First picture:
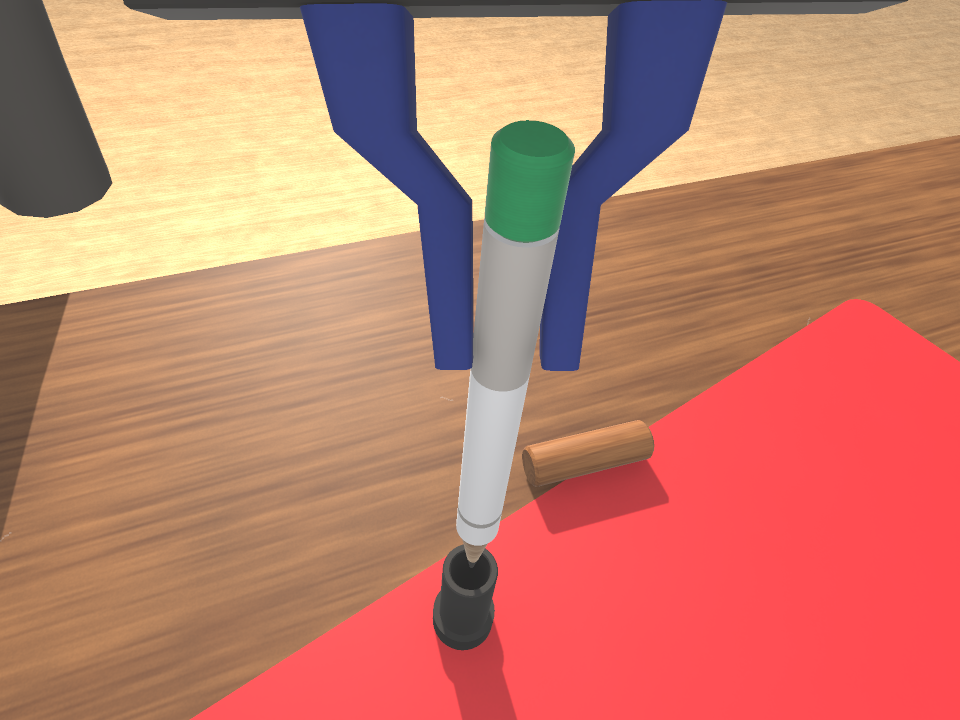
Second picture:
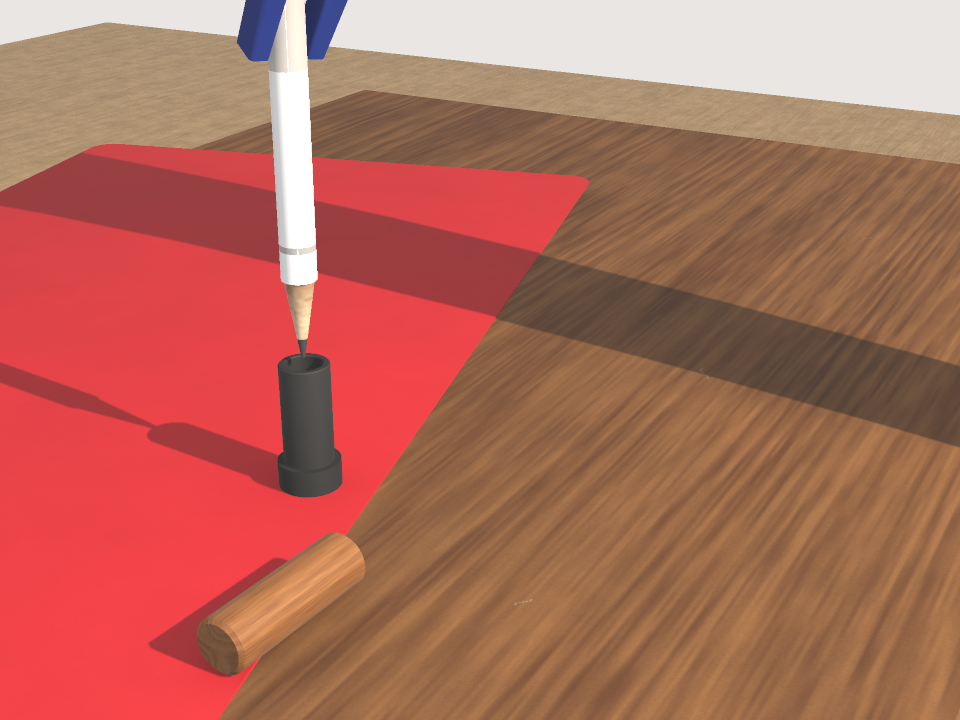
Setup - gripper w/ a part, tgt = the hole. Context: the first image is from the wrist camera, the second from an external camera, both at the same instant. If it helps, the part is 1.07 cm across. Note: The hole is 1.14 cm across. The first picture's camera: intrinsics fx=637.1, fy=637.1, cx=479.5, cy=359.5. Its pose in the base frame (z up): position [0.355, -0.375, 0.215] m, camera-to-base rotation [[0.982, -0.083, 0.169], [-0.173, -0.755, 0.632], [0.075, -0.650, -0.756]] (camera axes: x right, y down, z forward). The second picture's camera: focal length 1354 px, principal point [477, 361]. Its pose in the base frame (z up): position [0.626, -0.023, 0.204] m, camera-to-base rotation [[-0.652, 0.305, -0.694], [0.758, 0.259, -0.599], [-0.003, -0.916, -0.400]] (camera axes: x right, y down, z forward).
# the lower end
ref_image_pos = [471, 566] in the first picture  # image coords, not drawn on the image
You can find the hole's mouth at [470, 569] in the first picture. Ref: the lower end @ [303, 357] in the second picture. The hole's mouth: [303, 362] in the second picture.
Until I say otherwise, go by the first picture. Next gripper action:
It's lined up and straight, so push it straight in.
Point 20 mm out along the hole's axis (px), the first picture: [475, 538]
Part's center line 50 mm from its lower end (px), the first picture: [485, 473]
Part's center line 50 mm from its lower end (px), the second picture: [294, 196]
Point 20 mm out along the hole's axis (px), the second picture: [300, 300]
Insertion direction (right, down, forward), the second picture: [0.00, 0.92, 0.40]
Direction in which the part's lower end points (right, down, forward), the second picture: [0.00, 0.92, 0.40]
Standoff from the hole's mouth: 2.0 mm
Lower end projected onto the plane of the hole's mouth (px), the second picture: [303, 363]
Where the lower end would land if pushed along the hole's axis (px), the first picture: [471, 569]
